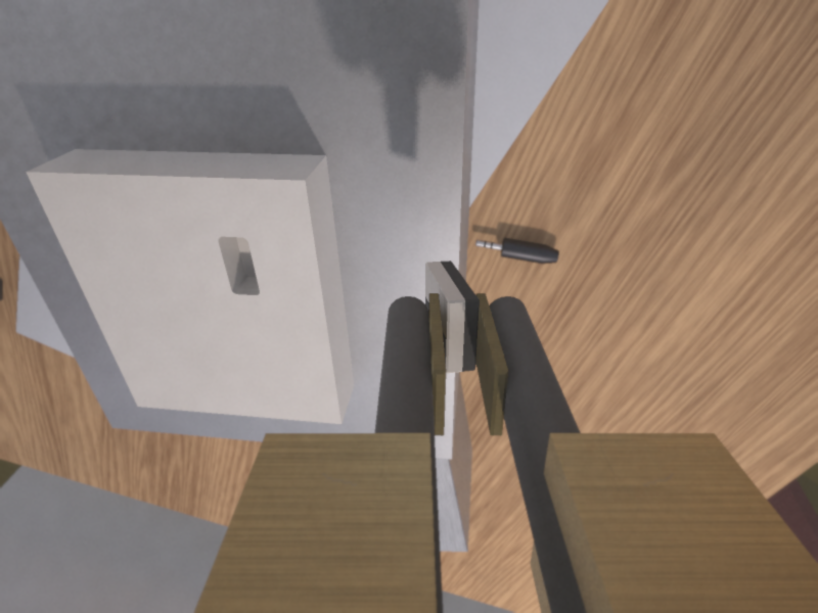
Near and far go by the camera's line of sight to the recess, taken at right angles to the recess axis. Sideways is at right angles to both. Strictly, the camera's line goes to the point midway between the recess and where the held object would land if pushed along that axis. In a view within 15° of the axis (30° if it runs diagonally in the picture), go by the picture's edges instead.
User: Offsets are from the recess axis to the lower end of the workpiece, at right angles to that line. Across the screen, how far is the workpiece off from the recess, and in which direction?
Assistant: 46 mm to the right
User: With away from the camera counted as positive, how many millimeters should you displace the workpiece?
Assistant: 29 mm
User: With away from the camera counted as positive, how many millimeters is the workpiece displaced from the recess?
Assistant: -29 mm
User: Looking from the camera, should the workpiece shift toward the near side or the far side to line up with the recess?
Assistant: Far side
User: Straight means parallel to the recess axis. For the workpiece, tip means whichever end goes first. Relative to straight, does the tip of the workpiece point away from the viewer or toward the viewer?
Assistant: away
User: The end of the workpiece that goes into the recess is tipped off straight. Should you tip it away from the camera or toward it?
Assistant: toward
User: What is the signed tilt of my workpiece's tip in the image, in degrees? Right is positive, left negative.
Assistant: -11°
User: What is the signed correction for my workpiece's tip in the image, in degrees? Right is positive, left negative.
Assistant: 11°
